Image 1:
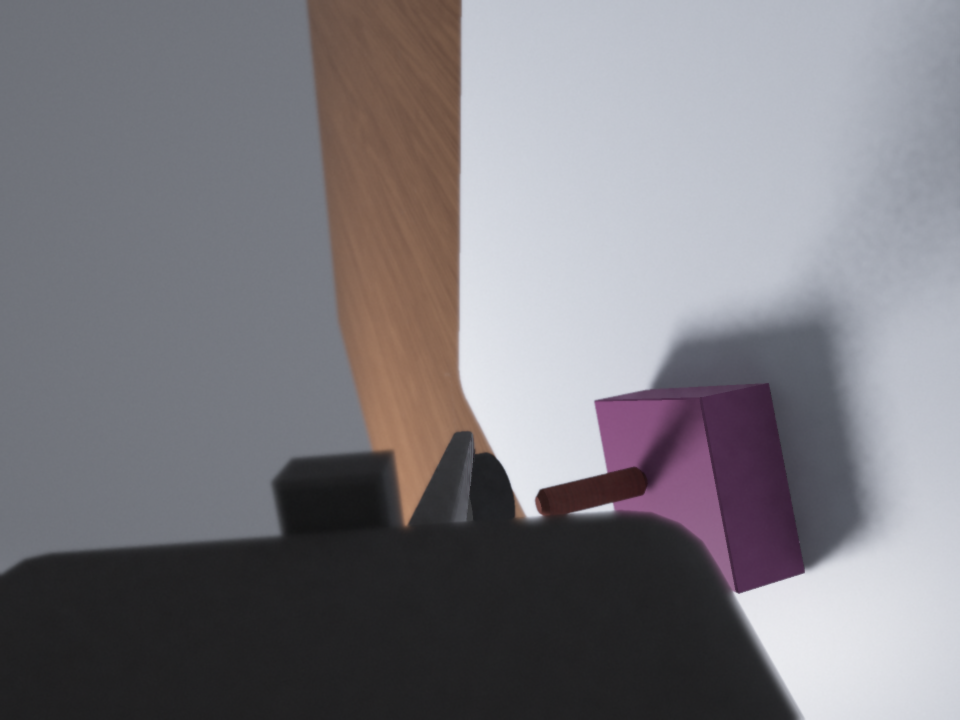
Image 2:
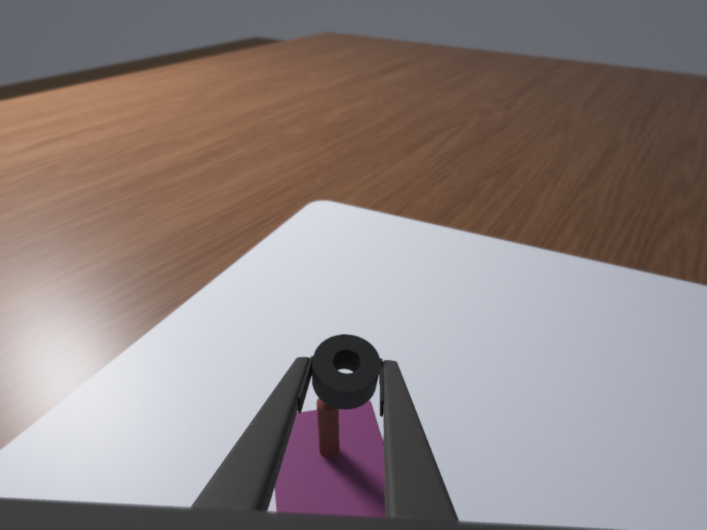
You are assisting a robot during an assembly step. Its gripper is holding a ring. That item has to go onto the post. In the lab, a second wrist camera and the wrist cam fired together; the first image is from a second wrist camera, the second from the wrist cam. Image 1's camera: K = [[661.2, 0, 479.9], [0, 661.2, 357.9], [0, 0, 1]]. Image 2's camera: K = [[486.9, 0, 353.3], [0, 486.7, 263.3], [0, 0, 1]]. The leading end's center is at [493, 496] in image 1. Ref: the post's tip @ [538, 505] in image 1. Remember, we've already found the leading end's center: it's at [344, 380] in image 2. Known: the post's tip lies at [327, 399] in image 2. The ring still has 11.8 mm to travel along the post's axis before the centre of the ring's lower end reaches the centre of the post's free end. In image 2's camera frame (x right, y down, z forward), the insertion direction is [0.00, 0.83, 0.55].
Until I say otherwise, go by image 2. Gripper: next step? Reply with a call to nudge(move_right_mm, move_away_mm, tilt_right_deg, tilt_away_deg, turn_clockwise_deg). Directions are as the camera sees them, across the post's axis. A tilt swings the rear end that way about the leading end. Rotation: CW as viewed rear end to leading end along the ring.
nudge(-5.9, 2.6, -4, 10, 0)
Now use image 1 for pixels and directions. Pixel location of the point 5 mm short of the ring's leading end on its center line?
[475, 500]
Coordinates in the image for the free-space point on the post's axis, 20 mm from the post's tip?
[461, 524]
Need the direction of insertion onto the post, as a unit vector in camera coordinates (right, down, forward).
[0.95, -0.16, 0.27]
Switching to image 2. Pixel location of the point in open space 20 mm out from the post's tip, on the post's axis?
[325, 357]
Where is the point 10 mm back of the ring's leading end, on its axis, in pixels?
[346, 362]
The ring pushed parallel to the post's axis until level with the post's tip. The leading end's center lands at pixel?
[344, 404]
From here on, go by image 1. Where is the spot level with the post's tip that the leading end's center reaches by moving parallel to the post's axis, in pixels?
[539, 485]
